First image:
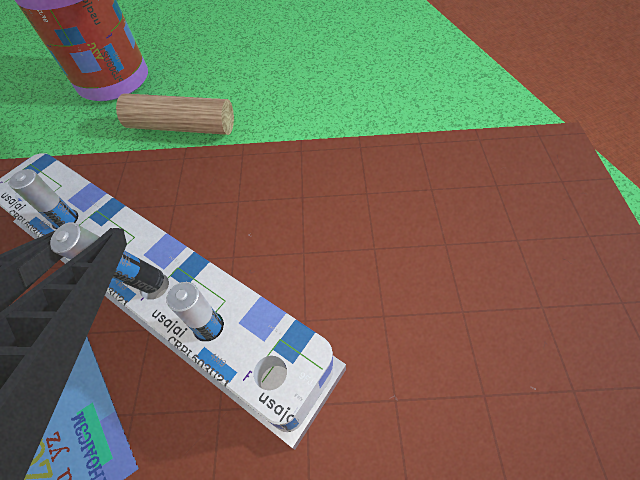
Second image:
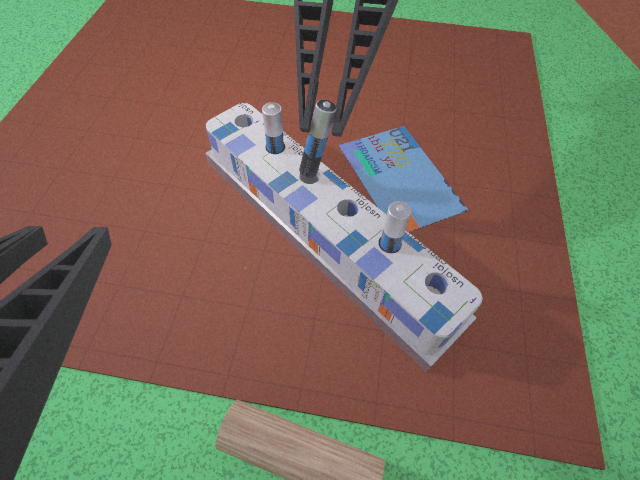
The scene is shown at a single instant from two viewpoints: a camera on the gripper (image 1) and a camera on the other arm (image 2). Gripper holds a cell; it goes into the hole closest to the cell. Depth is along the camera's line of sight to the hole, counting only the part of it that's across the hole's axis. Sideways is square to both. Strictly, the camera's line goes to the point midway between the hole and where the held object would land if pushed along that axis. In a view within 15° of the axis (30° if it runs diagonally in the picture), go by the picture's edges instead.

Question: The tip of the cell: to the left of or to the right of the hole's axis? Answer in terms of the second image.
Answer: Left

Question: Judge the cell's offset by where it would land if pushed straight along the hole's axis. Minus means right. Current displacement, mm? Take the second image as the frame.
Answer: 1 mm

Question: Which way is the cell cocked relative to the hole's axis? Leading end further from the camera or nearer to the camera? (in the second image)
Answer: Nearer

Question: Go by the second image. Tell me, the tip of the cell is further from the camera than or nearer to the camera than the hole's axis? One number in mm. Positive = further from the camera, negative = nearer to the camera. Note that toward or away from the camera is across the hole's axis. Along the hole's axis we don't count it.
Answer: 0

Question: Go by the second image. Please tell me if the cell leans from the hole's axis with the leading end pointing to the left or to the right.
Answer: Left

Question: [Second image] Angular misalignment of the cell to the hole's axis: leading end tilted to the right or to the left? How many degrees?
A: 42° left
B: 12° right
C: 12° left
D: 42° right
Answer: C

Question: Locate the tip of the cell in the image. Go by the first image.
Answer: (152, 281)

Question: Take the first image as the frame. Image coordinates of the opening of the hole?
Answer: (154, 286)

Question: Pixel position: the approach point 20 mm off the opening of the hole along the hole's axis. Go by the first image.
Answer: (132, 262)

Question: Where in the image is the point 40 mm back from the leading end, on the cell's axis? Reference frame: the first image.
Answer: (74, 242)

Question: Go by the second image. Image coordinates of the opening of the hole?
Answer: (309, 176)

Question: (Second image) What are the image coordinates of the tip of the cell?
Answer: (308, 171)

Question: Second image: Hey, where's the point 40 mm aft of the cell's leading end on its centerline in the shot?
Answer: (324, 112)

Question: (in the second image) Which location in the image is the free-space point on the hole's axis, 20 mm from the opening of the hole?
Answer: (309, 150)

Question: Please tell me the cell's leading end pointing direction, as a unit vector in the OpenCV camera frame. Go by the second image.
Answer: [-0.23, 0.61, 0.76]

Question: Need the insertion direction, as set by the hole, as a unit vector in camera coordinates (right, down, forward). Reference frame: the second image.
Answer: [-0.02, 0.55, 0.84]

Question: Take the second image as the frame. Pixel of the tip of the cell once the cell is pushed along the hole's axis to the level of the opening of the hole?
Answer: (308, 176)

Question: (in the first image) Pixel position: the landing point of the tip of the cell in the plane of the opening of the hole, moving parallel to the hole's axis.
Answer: (156, 285)

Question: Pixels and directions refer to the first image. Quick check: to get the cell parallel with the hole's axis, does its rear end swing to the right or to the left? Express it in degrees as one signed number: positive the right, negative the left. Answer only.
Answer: 13

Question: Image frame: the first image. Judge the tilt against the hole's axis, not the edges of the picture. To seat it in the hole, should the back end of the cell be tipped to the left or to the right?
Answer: right
